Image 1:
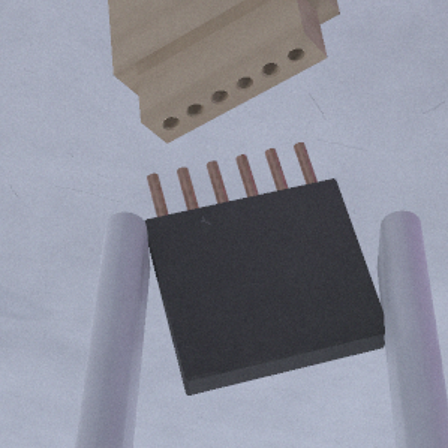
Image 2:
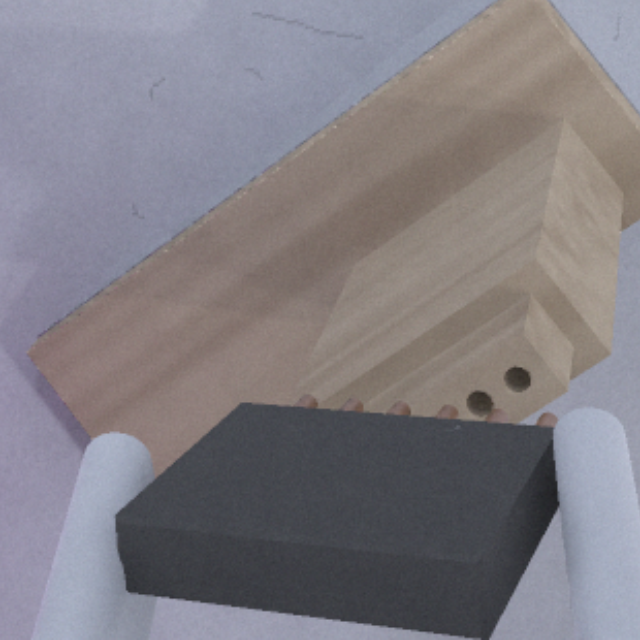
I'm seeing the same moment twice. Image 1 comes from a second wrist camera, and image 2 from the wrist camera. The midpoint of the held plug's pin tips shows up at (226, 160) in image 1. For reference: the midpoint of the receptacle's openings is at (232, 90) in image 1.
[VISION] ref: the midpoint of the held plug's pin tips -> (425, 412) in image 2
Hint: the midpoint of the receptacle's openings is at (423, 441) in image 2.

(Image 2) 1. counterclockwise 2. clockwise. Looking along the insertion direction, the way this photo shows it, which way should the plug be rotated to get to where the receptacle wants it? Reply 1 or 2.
1
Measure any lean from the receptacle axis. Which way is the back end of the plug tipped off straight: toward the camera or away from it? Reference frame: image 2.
The back end is tipped toward the camera.
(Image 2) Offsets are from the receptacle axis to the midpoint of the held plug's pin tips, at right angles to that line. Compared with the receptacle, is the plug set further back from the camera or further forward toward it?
Further forward
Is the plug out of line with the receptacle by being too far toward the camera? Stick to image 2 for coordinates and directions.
Yes
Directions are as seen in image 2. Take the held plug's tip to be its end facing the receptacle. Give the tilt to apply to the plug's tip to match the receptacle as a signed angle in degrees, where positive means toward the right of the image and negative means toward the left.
-10°
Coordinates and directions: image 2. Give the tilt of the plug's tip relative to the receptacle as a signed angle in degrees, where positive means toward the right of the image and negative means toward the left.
+10°
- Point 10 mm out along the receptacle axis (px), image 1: (243, 157)
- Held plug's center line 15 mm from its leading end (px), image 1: (260, 272)
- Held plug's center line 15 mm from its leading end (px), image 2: (355, 497)
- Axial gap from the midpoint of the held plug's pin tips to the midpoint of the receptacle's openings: 6 mm
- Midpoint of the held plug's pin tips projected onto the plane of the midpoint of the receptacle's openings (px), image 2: (436, 374)
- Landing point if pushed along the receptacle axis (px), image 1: (220, 121)
